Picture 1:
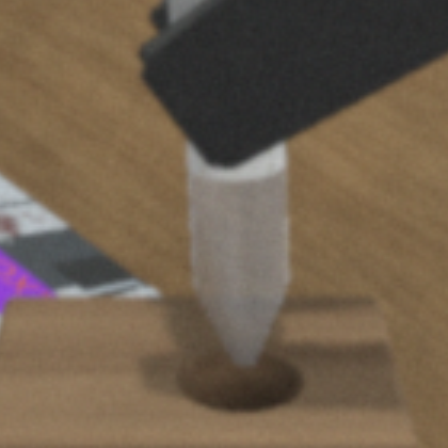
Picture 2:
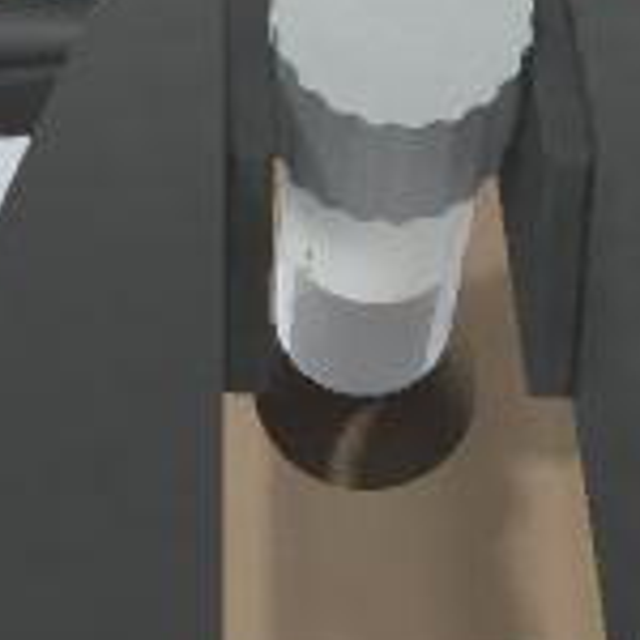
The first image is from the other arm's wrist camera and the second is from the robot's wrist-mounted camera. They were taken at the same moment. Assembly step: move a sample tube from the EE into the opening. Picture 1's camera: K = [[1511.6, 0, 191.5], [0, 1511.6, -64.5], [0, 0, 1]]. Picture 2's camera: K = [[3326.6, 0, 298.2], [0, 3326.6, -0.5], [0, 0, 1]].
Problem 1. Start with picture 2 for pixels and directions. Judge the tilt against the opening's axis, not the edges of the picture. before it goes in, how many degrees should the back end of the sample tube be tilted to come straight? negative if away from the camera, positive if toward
+3°
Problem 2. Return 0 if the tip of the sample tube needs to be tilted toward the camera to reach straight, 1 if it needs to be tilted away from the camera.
1
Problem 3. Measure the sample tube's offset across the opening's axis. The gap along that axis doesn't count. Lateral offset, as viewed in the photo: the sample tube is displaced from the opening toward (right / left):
Left
